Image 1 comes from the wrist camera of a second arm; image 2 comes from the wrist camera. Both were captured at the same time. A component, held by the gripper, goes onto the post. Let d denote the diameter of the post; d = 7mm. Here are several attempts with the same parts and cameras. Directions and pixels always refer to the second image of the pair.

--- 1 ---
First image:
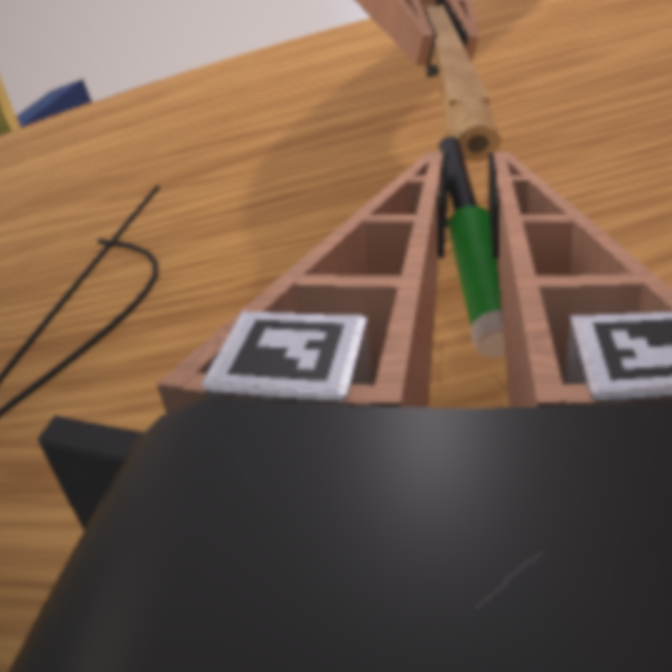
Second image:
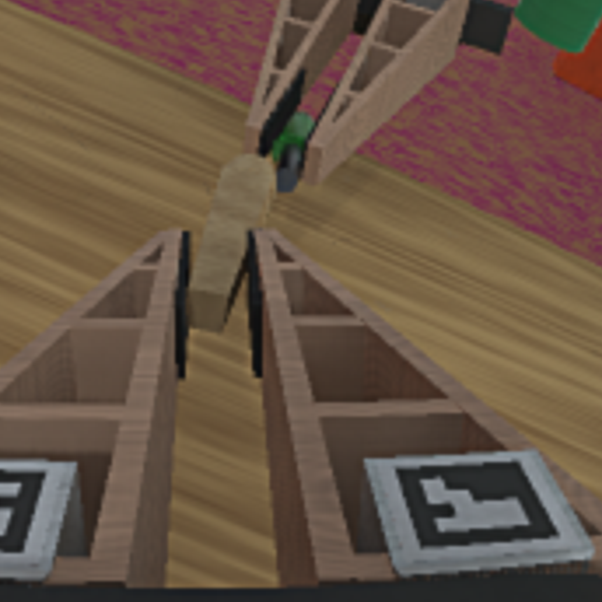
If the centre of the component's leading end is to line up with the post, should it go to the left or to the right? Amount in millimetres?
Right, 9 mm
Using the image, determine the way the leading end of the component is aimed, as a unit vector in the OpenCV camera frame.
[0.08, -0.32, 0.95]

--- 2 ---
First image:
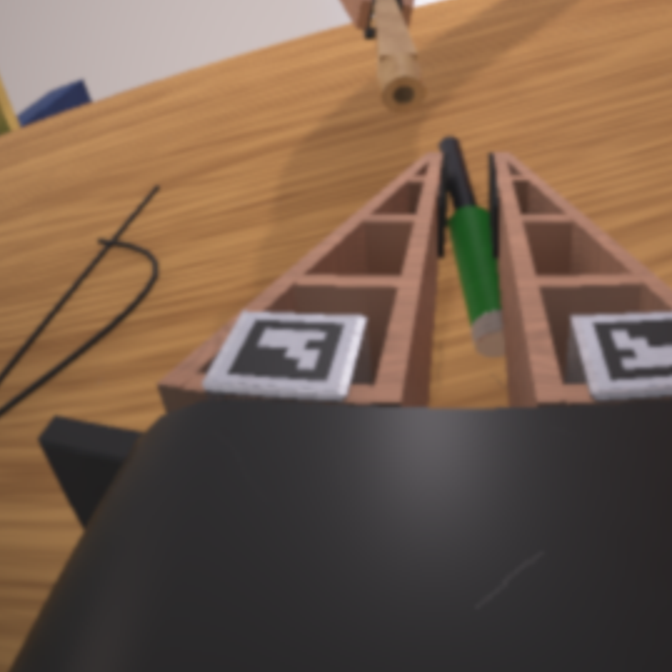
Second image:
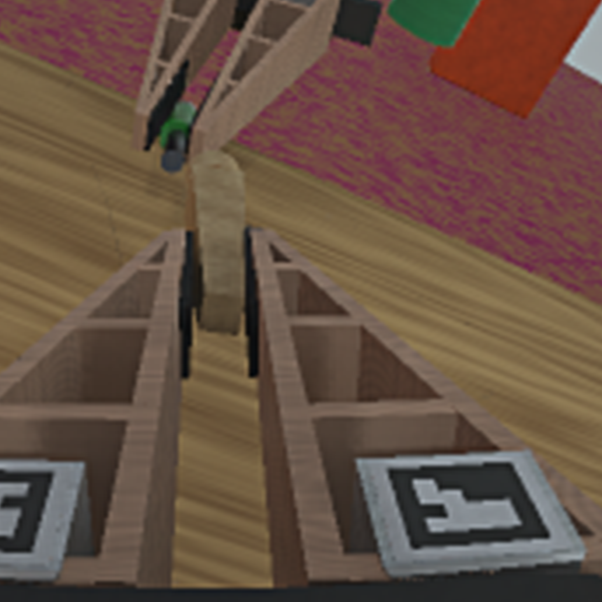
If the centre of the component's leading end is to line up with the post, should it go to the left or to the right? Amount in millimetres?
Left, 12 mm
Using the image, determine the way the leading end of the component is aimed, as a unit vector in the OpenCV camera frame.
[-0.06, -0.33, 0.94]
